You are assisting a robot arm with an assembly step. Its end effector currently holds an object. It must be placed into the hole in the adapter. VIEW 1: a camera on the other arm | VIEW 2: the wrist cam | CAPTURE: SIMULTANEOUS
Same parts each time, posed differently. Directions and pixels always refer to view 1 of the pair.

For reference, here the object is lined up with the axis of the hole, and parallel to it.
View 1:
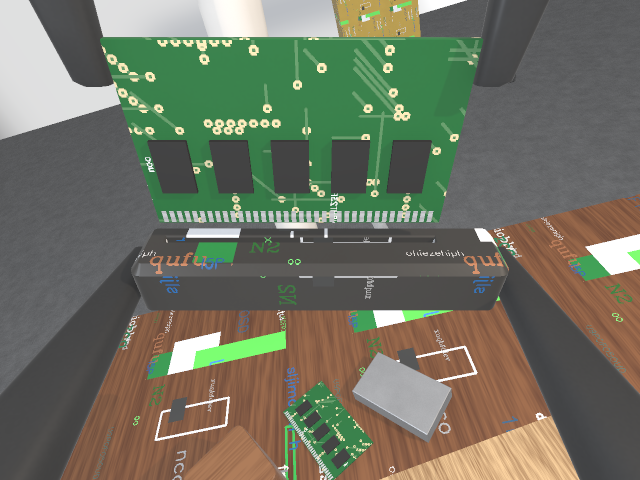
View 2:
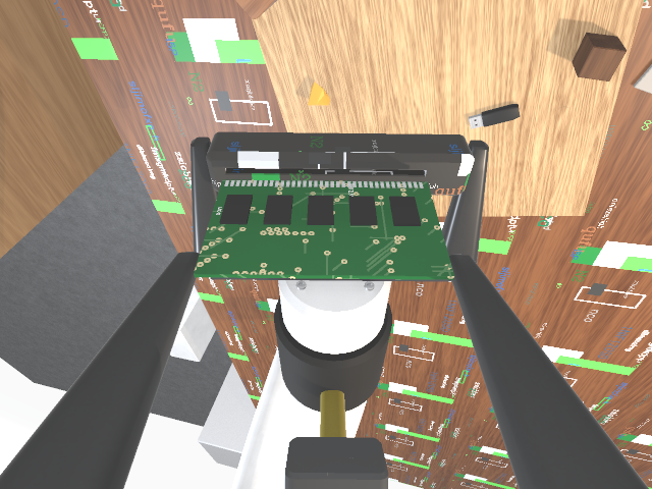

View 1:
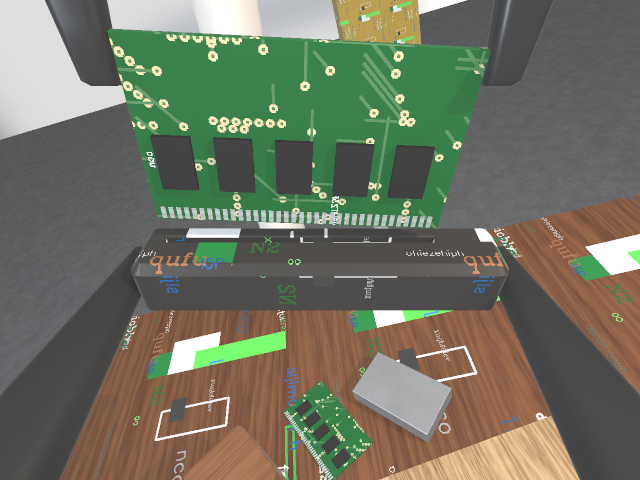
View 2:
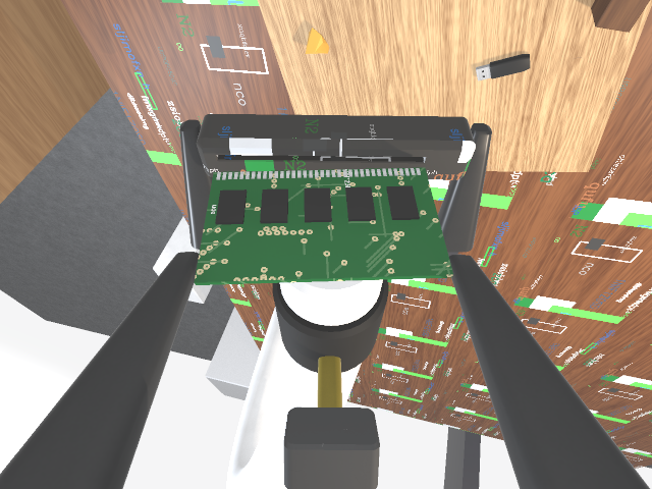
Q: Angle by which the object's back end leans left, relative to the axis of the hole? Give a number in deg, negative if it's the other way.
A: -3
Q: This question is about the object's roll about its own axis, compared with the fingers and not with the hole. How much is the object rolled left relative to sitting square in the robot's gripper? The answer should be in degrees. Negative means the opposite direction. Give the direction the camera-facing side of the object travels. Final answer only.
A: 0
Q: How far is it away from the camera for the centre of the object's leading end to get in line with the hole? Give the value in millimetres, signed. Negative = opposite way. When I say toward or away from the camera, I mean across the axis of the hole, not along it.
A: 0.1
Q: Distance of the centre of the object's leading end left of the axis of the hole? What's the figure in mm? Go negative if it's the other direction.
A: 0.1
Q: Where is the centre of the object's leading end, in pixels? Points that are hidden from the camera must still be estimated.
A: [299, 222]

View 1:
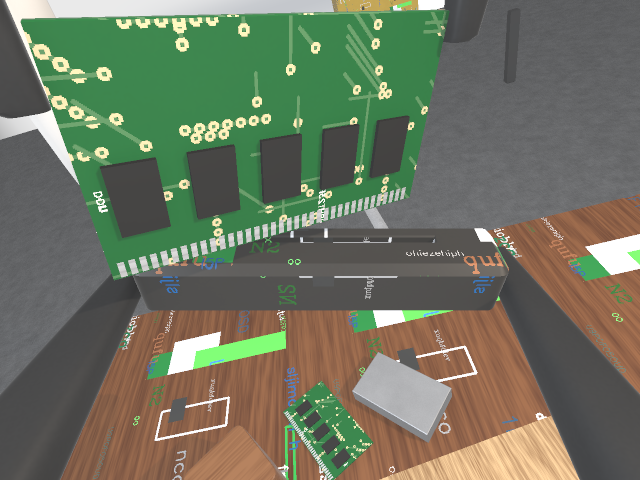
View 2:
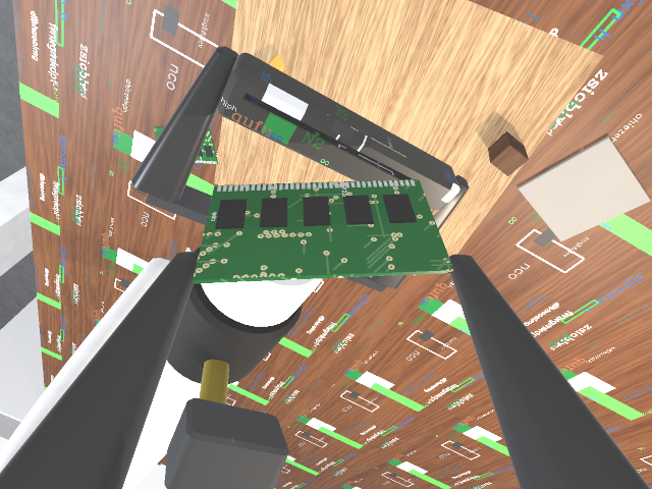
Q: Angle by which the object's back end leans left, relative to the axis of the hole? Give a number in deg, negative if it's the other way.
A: -3
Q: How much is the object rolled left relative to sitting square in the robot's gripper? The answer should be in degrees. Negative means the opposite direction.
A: 0
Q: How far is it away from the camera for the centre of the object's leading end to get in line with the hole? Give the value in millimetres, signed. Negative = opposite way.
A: 11.3
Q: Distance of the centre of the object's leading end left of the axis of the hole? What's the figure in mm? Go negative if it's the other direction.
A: 3.7
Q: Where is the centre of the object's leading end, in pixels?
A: [285, 230]

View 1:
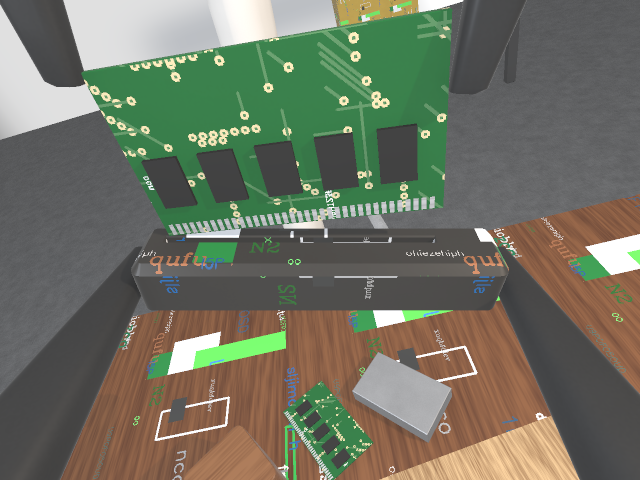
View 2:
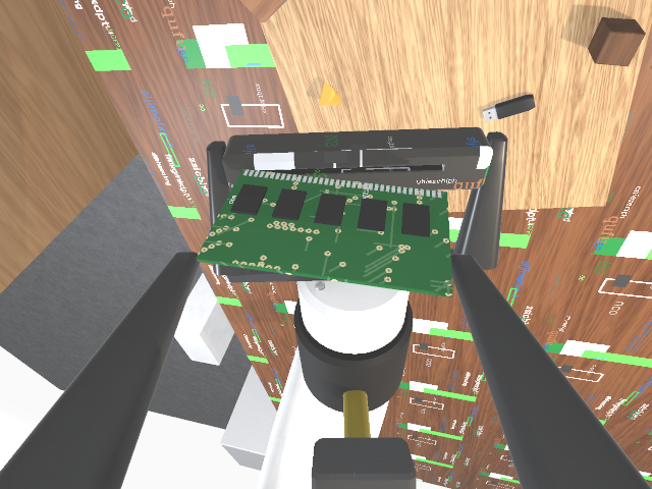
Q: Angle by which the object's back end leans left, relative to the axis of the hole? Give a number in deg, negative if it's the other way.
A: 10
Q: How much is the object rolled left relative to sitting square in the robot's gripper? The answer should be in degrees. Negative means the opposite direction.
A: 0
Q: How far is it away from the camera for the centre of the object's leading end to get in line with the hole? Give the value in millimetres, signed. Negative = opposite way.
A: 0.1
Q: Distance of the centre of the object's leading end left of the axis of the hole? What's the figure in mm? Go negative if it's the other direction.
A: -0.1
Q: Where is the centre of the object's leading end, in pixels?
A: [299, 221]
